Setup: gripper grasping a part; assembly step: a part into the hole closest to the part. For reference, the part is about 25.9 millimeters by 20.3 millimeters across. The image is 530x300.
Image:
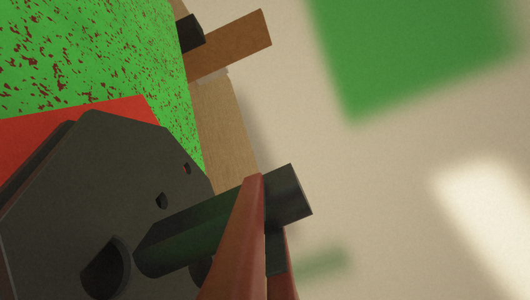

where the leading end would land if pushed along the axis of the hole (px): (125, 259)
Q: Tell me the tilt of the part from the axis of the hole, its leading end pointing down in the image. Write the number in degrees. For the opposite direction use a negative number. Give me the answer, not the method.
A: 2.4
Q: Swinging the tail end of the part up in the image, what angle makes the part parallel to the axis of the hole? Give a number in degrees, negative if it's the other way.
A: -2.4
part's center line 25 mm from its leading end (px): (199, 228)
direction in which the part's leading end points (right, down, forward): [-0.90, 0.41, 0.11]
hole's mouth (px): (110, 265)
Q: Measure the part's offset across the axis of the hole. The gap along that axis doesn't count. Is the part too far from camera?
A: Yes
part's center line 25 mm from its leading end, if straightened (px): (200, 231)
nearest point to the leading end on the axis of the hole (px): (139, 254)
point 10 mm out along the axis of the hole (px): (129, 258)
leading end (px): (152, 248)
